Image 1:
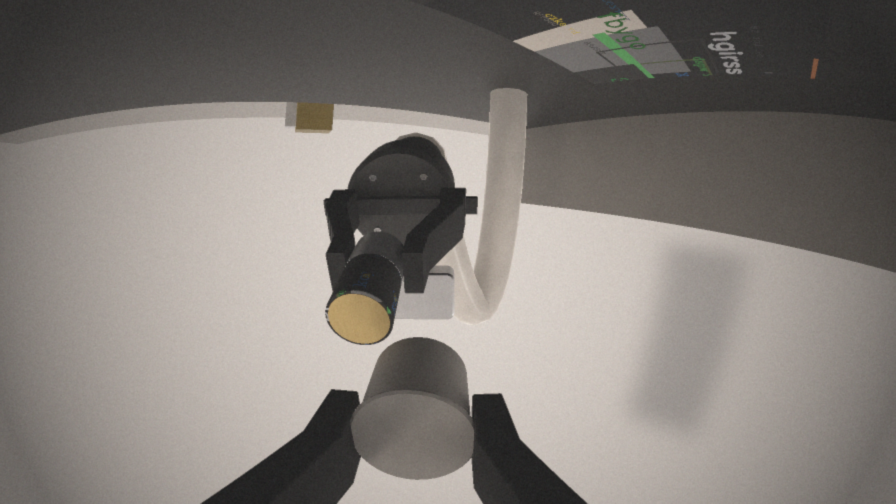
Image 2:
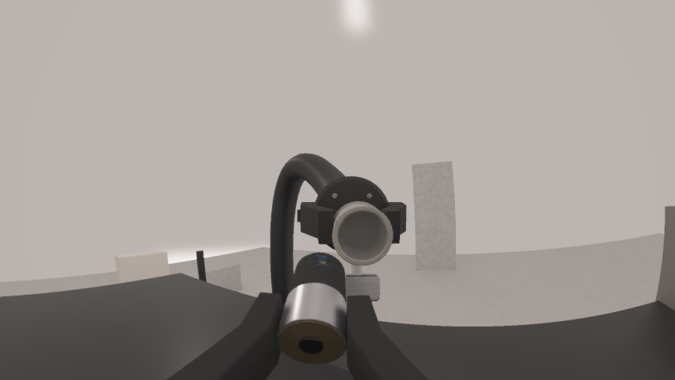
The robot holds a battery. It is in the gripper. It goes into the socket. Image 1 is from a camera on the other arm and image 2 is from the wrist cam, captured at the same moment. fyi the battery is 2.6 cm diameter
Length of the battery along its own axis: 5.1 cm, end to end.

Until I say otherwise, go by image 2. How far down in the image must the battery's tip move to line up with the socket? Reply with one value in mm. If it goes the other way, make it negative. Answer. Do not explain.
-18.6
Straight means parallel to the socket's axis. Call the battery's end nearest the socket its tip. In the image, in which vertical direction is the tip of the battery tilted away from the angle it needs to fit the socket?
Up
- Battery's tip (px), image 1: [358, 320]
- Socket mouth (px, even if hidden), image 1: [420, 376]
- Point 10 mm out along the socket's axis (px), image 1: [422, 362]
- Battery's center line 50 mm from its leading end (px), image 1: [380, 255]
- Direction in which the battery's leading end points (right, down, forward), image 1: [0.00, 0.47, -0.88]
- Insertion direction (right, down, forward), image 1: [0.00, 0.23, -0.97]
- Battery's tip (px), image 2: [320, 273]
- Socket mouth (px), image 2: [363, 236]
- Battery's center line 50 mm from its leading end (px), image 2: [311, 344]
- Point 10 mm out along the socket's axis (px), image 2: [364, 239]
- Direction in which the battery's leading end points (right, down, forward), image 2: [0.01, -0.24, 0.97]
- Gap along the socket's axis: 8.0 mm
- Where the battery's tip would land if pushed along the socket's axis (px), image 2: [321, 269]
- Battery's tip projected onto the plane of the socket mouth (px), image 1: [353, 329]
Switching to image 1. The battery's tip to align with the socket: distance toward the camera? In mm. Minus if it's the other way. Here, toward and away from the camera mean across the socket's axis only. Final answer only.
-10.0
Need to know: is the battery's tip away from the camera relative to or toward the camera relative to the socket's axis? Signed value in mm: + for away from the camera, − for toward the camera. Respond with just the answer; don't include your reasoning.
-10.0
